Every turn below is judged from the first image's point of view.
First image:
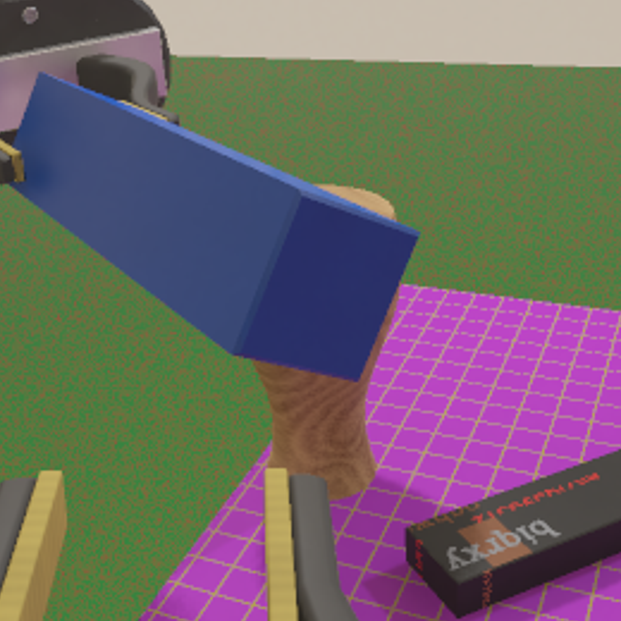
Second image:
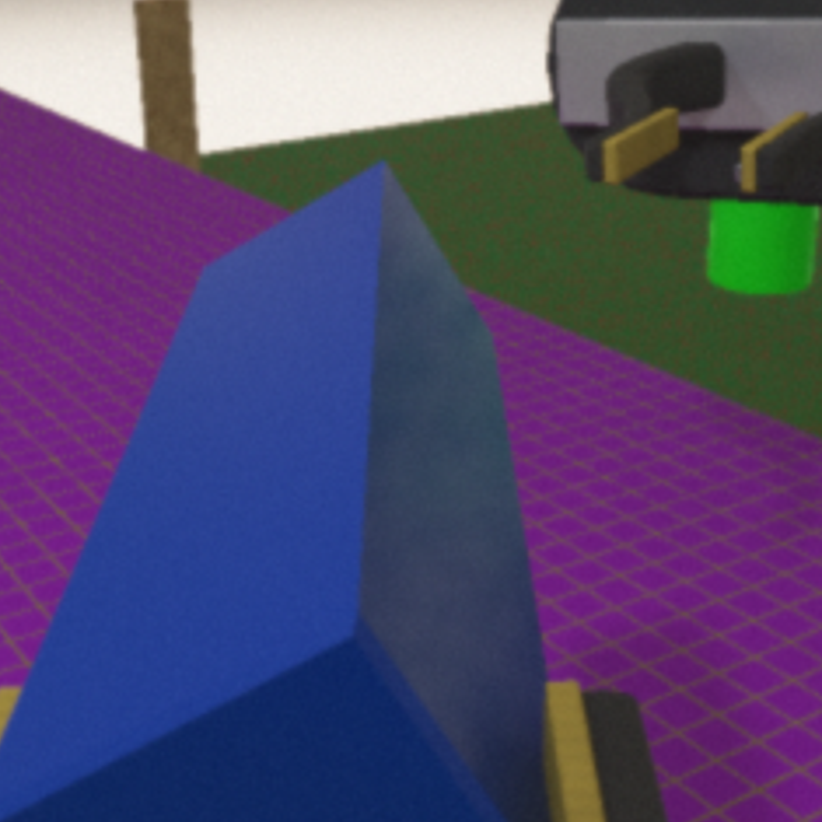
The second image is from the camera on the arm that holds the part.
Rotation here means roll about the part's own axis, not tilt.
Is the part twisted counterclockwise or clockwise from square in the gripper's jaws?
clockwise
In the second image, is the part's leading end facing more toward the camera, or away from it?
away
